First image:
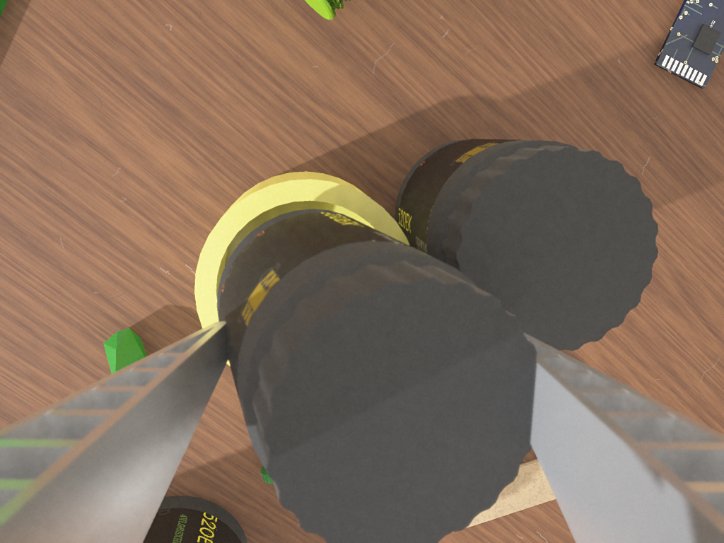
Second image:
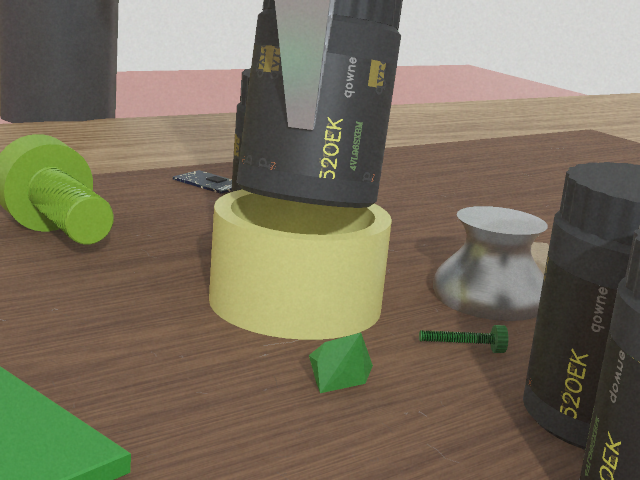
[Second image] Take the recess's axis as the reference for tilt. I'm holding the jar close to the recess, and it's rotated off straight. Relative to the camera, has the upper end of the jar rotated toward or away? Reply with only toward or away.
away
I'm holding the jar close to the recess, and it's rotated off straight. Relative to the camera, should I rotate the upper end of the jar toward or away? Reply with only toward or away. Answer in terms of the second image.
toward
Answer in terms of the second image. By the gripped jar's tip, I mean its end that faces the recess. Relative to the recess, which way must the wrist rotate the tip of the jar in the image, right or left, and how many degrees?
Right, 3 degrees
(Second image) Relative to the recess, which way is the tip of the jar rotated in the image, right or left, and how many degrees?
Left, 3 degrees
